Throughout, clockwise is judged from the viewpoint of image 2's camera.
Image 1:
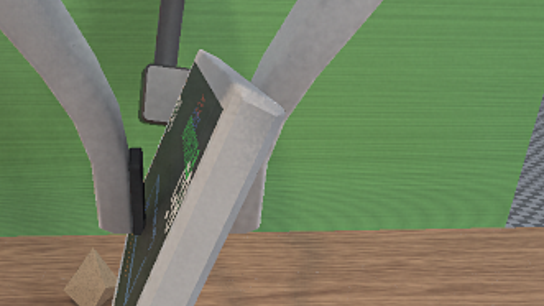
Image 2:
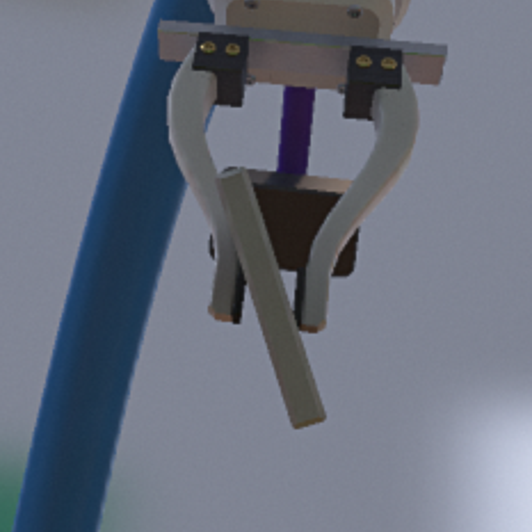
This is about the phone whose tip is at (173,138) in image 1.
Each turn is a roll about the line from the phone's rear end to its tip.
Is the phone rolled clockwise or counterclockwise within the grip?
Counterclockwise
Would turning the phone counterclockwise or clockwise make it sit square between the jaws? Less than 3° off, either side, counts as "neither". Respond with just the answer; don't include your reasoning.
Clockwise
